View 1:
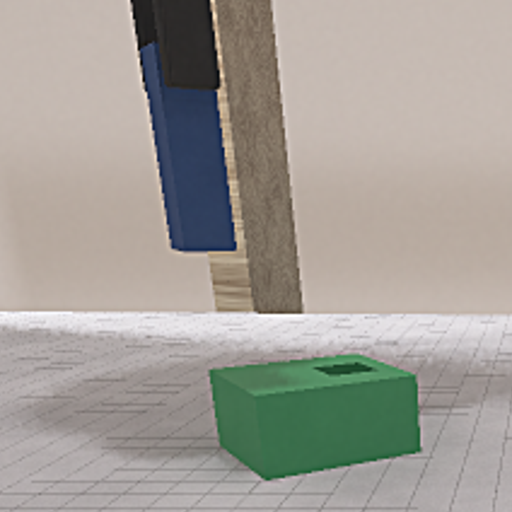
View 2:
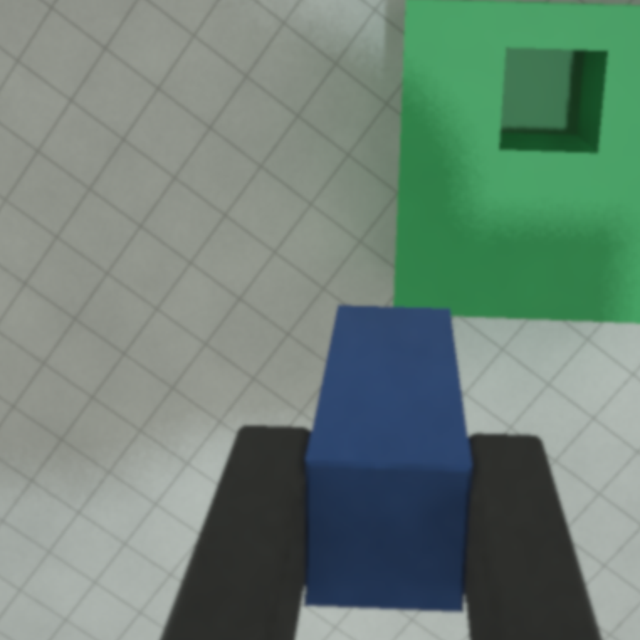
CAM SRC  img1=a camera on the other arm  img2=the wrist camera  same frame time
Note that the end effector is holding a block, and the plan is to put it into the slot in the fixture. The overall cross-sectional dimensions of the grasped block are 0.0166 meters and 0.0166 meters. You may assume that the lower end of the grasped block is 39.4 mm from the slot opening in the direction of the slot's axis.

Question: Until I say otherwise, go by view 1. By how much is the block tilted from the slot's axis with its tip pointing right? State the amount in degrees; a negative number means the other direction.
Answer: 0
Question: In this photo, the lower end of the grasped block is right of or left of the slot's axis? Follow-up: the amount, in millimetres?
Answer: 41.4 mm left
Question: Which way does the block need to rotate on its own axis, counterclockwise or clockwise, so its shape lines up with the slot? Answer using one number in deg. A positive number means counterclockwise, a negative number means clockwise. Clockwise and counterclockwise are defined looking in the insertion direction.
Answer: 0
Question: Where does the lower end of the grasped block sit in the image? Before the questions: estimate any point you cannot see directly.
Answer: [204, 250]
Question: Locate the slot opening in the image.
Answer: [345, 369]
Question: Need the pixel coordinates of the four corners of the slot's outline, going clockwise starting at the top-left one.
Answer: [312, 367], [358, 362], [378, 370], [331, 376]
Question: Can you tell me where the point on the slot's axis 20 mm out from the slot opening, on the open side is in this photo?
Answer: [340, 310]
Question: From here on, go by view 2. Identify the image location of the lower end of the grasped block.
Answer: [392, 359]
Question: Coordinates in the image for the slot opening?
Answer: [552, 101]
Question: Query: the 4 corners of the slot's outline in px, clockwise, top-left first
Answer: [505, 47], [608, 50], [598, 153], [498, 150]
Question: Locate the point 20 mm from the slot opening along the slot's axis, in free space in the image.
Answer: [568, 113]
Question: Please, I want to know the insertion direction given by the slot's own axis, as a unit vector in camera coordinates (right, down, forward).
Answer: [0.04, -0.32, 0.95]
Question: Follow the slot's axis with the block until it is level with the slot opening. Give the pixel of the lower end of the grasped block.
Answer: [394, 292]
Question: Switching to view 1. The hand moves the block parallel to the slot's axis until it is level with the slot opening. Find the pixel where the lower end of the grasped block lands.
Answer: [220, 368]
